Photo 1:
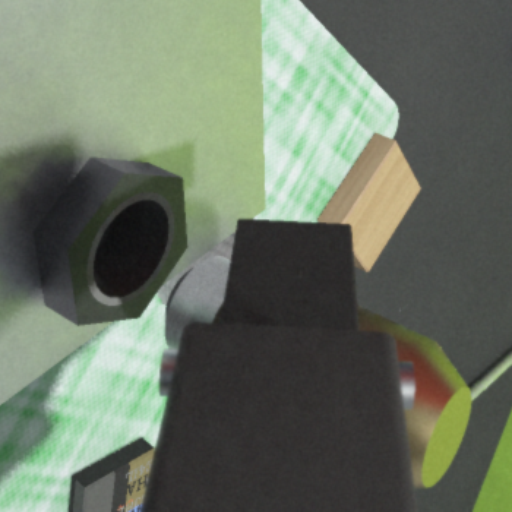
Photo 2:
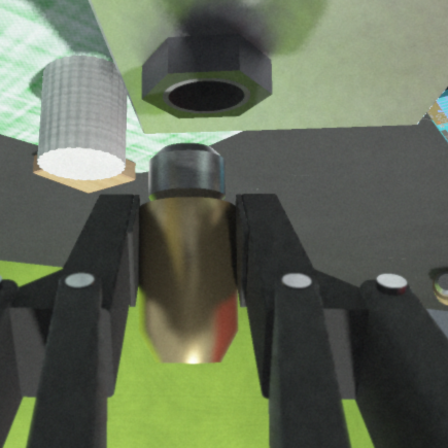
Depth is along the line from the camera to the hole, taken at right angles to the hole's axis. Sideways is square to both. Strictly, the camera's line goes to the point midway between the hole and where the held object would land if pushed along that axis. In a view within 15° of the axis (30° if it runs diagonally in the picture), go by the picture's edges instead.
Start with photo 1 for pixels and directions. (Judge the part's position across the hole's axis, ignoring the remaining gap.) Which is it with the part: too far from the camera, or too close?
Too far from the camera, 3.6 mm.

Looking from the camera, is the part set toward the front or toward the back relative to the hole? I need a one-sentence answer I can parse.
It is set toward the back.

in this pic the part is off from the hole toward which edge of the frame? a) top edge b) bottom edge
b

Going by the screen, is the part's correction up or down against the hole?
The correction is up on the screen.

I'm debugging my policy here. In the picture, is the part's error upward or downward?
Downward
